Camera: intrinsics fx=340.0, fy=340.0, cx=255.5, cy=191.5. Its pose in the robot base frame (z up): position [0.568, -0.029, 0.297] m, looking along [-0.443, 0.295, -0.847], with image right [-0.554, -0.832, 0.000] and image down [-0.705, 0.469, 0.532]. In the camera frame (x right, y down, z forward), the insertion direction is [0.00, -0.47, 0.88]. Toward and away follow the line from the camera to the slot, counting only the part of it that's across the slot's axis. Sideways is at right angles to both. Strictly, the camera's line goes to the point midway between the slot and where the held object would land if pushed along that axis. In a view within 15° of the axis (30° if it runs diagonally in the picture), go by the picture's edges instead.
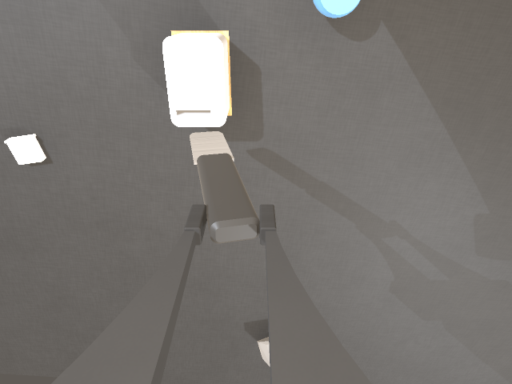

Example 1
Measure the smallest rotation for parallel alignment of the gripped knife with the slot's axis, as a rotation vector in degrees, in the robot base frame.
[-11, 6, 1]
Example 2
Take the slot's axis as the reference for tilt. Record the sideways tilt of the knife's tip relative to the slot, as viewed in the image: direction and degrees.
Left, 11°
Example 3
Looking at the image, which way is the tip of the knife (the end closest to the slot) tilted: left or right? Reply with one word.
left
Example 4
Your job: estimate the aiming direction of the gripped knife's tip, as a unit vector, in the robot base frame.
[0.05, 0.23, -0.97]
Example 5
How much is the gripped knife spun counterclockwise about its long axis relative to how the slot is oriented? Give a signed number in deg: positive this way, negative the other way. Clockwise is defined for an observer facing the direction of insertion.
0
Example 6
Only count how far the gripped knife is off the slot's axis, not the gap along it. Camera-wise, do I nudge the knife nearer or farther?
nearer
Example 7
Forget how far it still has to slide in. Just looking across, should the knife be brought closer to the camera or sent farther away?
closer
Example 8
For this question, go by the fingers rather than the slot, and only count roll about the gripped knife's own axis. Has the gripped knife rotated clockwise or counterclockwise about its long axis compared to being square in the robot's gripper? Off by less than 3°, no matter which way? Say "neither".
neither
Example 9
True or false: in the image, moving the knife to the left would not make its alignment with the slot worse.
True
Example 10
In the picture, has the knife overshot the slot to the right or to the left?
It has overshot to the right.
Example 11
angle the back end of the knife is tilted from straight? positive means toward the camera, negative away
+7°
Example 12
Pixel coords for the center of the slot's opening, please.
(193, 112)
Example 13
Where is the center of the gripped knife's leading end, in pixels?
(205, 132)
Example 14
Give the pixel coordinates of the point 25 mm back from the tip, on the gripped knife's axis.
(208, 143)
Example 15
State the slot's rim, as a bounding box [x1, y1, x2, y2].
[175, 109, 211, 115]
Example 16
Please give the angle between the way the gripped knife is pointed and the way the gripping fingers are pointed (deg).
13
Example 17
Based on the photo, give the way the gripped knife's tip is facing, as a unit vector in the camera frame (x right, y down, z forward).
[-0.22, -0.45, 0.87]
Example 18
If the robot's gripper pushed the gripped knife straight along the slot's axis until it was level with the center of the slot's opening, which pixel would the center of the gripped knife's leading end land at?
(206, 129)
